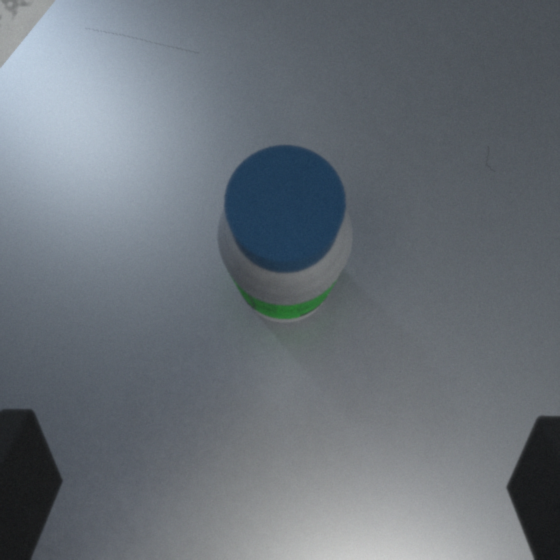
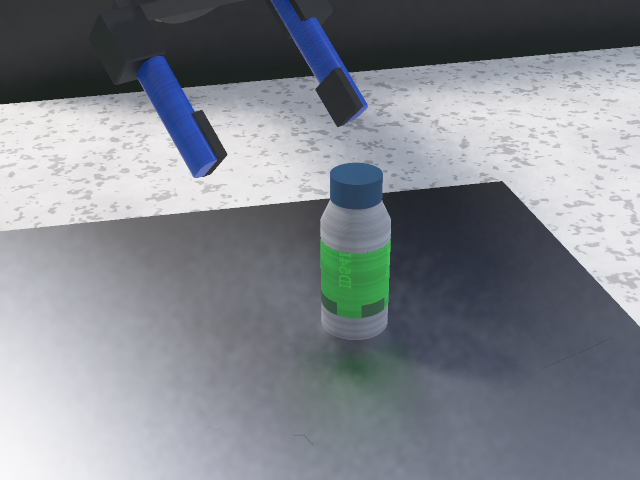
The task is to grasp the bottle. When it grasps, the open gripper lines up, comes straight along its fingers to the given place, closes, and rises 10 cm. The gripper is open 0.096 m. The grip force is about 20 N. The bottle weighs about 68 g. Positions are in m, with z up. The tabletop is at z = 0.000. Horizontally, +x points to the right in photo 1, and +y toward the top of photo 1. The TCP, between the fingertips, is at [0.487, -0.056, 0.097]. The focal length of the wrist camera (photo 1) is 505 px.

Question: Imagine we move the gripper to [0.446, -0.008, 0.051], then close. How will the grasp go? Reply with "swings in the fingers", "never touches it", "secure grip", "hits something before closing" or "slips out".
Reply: hits something before closing

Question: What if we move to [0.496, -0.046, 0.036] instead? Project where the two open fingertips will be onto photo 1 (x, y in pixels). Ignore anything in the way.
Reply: [166, 387] and [460, 390]

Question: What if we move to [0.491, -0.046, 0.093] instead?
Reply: [84, 397] and [526, 402]

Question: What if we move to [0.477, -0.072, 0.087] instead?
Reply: [21, 512] and [457, 519]

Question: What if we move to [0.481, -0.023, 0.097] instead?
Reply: [37, 286] and [481, 291]

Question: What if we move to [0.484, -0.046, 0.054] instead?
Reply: [111, 389] and [438, 393]

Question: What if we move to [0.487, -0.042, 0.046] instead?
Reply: [129, 375] and [439, 379]

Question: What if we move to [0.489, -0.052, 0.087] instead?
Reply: [83, 420] and [508, 426]
